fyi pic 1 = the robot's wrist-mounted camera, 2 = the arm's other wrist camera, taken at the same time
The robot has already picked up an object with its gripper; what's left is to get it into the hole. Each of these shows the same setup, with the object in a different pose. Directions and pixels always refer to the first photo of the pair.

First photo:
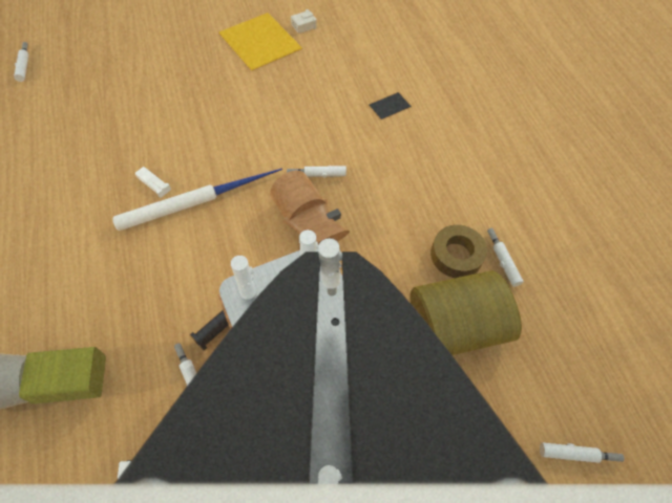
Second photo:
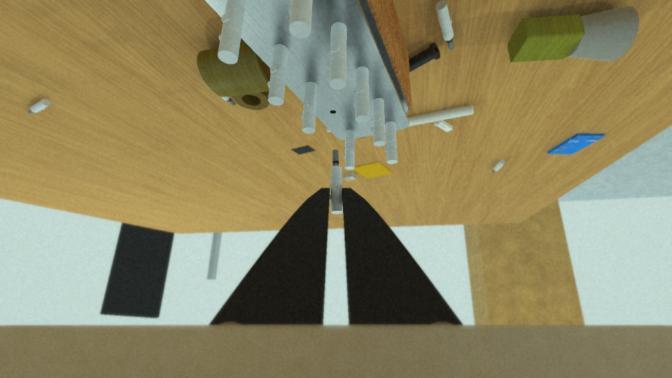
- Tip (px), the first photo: (331, 291)

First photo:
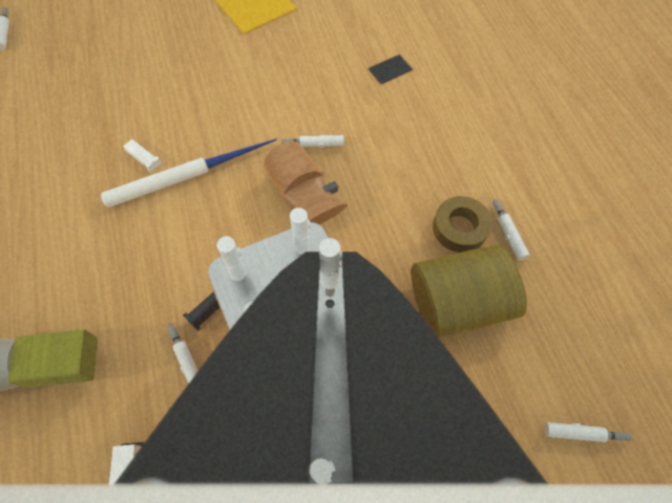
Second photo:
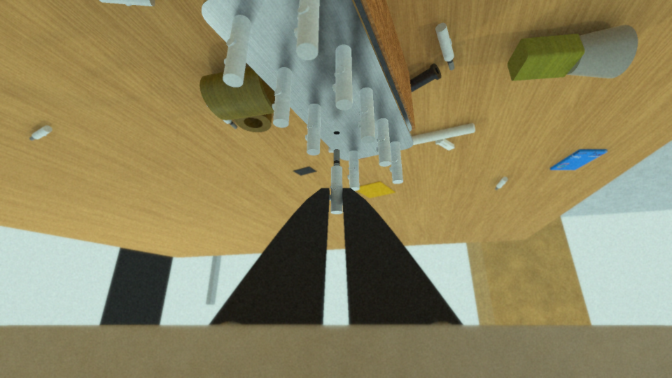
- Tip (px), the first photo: (329, 292)

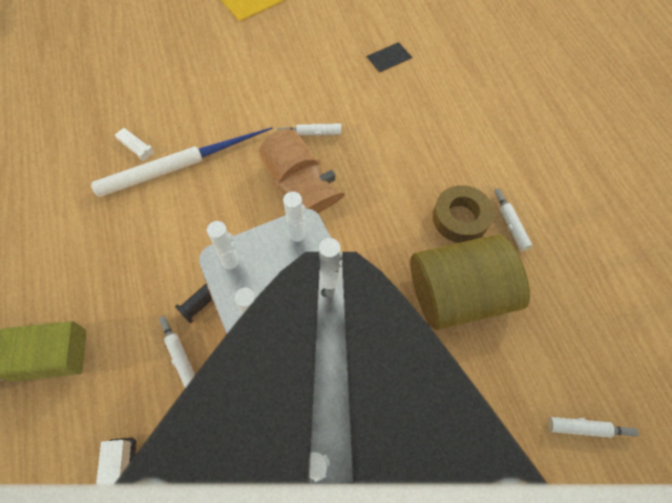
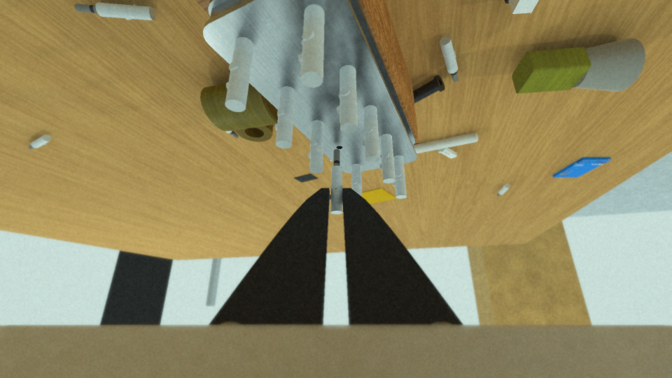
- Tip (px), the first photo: (329, 292)
